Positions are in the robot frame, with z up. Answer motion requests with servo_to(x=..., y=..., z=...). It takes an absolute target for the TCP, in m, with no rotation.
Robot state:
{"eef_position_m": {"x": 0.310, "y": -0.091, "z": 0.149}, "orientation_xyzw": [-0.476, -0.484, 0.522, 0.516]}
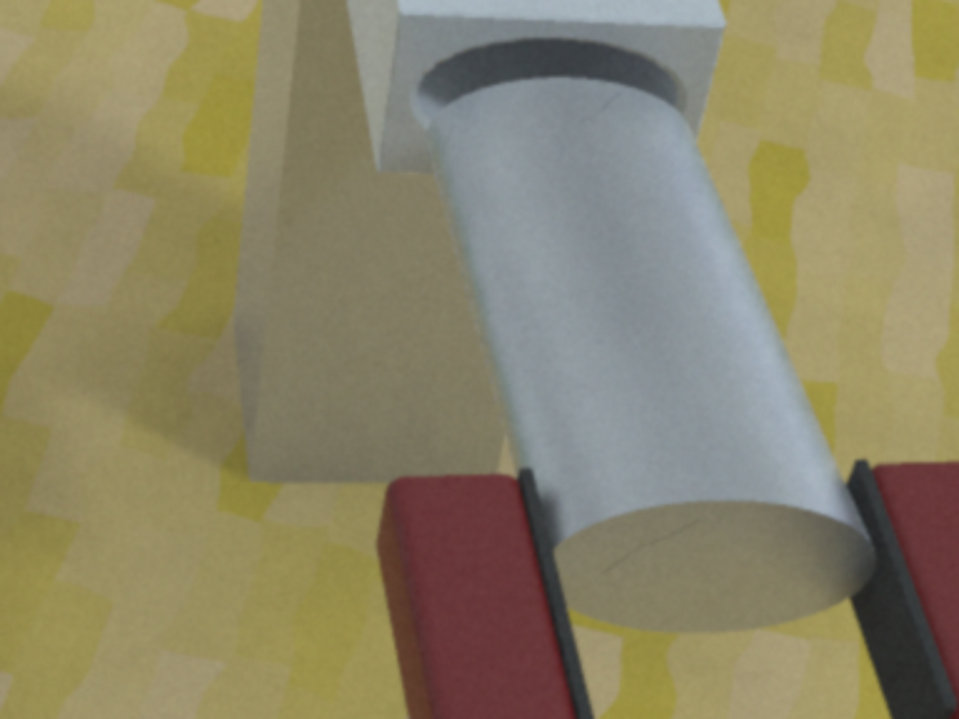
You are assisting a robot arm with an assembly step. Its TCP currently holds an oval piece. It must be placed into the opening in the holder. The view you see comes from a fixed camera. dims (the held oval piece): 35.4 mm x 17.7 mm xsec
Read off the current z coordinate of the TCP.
0.149 m
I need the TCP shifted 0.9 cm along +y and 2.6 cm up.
servo_to(x=0.310, y=-0.082, z=0.175)
